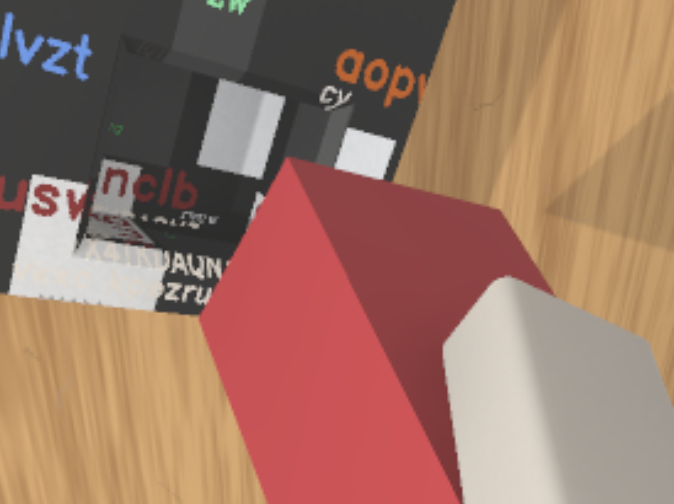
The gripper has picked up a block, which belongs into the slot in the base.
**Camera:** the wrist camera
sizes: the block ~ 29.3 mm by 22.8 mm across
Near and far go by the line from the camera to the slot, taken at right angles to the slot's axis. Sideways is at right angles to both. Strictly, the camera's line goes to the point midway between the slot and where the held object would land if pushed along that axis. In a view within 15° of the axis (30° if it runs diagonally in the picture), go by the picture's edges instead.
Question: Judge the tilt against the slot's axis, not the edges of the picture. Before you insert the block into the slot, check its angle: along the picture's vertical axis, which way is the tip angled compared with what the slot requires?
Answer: Up

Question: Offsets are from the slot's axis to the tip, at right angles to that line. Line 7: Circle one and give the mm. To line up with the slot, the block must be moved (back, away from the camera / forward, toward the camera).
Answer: Forward, toward the camera, 3.3 mm
